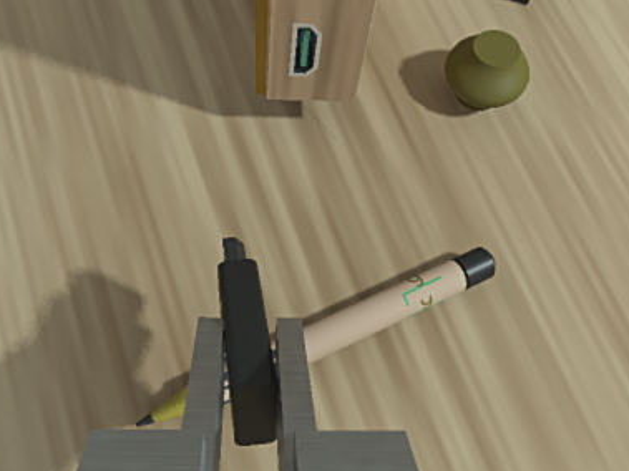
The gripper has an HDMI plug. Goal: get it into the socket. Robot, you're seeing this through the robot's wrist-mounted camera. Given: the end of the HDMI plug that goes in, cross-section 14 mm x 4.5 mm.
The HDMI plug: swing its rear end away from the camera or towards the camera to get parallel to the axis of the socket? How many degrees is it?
Away, 20°
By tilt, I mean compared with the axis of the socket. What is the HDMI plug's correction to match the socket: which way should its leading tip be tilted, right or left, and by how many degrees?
Right, 7 degrees
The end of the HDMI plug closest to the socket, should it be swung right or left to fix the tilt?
It should be swung right.
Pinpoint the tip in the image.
(234, 261)
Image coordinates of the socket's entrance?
(305, 51)
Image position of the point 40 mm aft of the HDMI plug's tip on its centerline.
(254, 411)
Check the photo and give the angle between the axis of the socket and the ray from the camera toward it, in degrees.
46°
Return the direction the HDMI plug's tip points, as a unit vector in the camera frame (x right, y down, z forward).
[-0.13, -0.77, 0.63]
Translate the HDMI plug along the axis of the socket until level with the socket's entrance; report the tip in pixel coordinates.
(237, 55)
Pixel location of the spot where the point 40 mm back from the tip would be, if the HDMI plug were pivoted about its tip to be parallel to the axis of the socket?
(231, 443)
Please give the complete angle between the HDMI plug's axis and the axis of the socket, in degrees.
21°
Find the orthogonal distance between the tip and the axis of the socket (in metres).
0.0166 m
